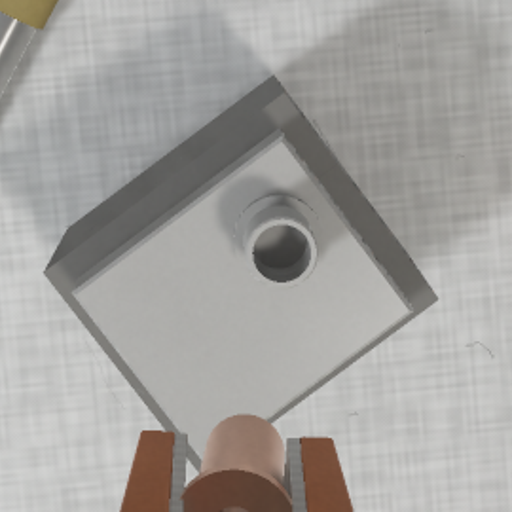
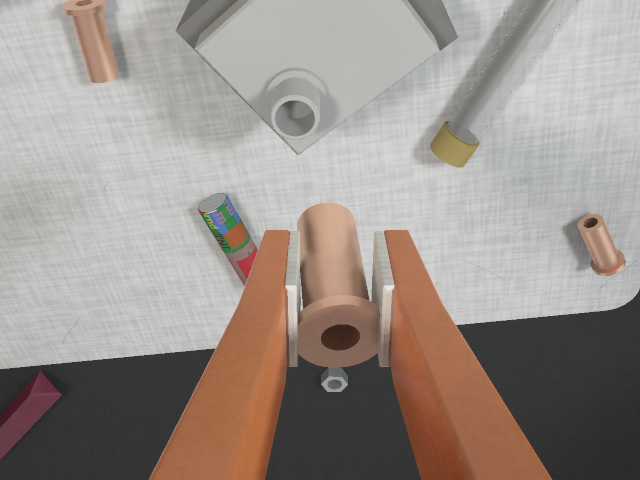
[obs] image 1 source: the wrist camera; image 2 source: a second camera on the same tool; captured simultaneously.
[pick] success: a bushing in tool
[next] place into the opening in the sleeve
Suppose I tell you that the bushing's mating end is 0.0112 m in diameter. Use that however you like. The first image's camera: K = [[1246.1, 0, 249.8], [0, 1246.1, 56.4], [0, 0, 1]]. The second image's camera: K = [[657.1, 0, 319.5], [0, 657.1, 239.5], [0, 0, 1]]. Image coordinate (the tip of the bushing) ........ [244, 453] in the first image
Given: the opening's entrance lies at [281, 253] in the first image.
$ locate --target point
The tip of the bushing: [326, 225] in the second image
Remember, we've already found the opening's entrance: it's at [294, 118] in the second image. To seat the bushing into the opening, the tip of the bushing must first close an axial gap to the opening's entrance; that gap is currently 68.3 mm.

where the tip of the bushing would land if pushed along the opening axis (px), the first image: [235, 317]
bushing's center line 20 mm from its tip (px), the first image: [237, 508]
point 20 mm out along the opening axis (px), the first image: [288, 279]
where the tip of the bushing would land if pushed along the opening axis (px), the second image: [324, 75]
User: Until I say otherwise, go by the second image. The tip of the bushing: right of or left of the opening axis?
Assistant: right
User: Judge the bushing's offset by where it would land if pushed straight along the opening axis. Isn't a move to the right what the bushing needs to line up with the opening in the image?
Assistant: No
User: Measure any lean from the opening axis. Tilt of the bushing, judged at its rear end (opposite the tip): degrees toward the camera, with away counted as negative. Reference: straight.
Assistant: -3°
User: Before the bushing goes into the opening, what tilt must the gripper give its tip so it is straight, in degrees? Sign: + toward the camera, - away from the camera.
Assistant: -3°
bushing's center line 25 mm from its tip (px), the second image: [338, 324]
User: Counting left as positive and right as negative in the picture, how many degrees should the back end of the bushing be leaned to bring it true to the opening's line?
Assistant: 4°
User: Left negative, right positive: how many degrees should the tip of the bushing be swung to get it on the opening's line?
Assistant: 4°
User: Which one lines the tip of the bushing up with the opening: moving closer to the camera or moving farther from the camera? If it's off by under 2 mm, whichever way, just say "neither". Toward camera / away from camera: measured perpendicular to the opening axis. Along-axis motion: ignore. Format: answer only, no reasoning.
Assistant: farther
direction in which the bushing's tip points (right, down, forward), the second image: [-0.07, -0.65, 0.75]
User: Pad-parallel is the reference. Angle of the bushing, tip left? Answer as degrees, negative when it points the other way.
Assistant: +4
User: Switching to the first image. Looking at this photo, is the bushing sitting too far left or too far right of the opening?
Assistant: It's sitting too far left.
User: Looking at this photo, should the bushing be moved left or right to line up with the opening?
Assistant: It should be moved right.
